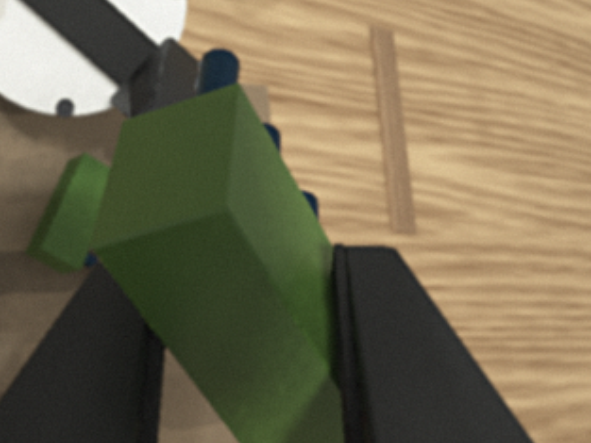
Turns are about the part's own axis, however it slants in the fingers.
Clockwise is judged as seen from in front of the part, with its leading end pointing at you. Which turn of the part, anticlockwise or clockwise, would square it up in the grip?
anticlockwise
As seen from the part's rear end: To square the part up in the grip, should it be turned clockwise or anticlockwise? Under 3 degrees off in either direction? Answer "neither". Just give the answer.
clockwise
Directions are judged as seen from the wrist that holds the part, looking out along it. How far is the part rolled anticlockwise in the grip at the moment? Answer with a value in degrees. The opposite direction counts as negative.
25
